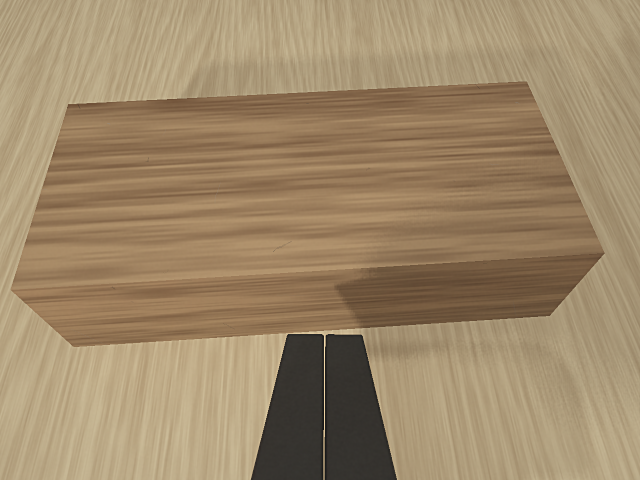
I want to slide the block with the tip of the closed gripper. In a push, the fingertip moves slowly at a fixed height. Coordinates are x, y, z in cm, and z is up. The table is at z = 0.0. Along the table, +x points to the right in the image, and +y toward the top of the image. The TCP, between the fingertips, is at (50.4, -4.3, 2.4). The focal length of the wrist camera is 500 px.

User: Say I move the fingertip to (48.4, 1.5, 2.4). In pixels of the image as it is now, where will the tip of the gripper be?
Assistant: (245, 158)

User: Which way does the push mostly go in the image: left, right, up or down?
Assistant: up

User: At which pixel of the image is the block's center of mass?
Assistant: (308, 209)

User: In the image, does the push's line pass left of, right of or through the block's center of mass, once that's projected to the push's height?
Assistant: Left of it

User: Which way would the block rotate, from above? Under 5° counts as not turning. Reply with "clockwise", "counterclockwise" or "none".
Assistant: clockwise
